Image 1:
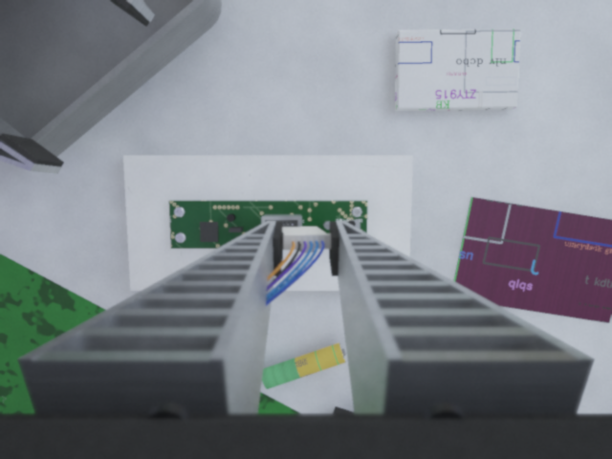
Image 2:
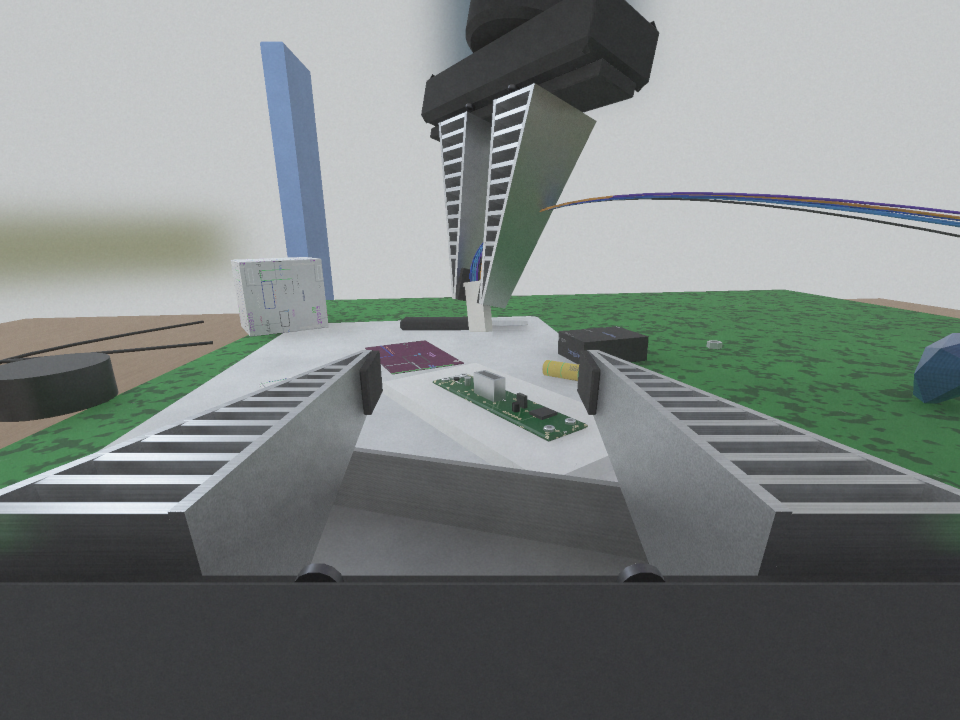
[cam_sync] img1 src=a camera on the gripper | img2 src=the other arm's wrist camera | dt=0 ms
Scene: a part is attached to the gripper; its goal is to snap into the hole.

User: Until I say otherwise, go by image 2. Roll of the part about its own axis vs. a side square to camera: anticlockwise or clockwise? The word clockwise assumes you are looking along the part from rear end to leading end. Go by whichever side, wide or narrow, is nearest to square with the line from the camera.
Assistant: anticlockwise
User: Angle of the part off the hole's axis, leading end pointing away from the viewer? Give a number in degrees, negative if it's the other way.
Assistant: -7
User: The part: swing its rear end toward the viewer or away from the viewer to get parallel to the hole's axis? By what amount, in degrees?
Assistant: 7° toward
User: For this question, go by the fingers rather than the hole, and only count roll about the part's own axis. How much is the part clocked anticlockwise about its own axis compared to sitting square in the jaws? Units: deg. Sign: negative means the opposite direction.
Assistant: 0
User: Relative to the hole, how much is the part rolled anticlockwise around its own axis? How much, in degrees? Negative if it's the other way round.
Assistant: 0
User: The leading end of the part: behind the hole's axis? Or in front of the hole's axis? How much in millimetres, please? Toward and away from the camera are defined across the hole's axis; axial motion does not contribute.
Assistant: 7.1 mm behind
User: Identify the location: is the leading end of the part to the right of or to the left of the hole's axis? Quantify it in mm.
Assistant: 4.0 mm left
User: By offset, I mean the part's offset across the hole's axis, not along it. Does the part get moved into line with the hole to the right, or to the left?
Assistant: right
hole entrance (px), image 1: [281, 224]
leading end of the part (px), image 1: [298, 232]
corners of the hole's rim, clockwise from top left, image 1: [264, 219], [297, 219], [298, 229], [265, 229]
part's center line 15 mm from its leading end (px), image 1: [303, 237]
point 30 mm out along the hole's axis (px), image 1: [276, 232]
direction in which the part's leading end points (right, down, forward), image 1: [-0.15, -0.12, 0.98]
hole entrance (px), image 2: [489, 375]
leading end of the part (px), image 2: [480, 331]
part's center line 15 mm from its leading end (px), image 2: [478, 302]
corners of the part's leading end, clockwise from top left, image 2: [469, 331], [476, 330], [492, 331], [485, 332]
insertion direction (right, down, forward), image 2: [0.02, 0.96, 0.27]
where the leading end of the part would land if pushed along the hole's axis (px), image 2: [481, 371]
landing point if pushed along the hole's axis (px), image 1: [299, 226]
